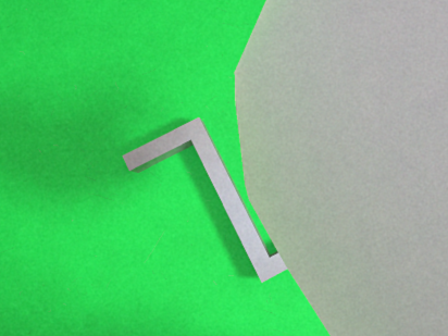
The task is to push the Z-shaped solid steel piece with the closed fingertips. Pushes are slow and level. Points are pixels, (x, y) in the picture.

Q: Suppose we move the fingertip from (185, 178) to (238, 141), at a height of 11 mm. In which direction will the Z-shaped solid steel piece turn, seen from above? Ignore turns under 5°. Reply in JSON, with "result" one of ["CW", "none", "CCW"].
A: {"result": "CW"}
